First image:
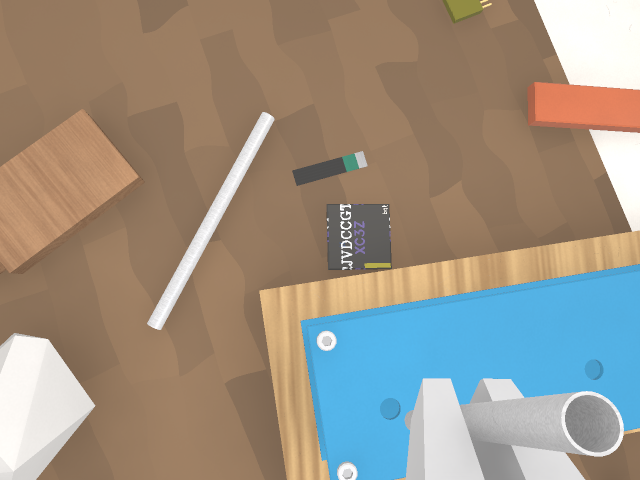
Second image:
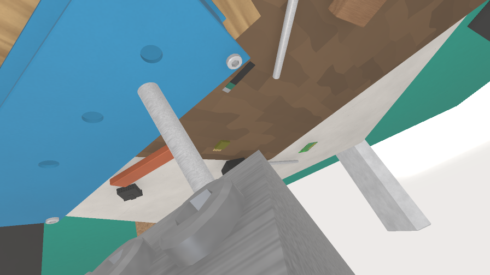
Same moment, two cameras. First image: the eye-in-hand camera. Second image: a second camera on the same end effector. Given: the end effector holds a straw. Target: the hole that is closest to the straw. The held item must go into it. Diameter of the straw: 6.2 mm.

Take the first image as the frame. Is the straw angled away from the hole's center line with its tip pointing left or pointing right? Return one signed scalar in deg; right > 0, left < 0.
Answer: 6

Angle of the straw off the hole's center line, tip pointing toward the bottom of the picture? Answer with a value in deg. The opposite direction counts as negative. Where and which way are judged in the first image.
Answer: 14
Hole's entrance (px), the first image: (390, 408)
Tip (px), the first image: (415, 420)
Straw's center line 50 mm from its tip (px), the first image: (458, 421)
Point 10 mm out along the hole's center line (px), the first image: (398, 416)
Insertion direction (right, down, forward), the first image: [-0.10, 0.10, 0.99]
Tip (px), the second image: (148, 89)
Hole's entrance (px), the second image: (151, 54)
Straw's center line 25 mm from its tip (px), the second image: (188, 158)
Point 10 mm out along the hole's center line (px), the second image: (157, 75)
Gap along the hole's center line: 13.6 mm
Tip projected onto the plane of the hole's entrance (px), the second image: (141, 60)
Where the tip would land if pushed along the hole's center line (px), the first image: (402, 410)

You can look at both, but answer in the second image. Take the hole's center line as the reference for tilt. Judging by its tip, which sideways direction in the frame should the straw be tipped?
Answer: Right

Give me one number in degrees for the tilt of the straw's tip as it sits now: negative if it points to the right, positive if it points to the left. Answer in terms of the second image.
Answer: +13°
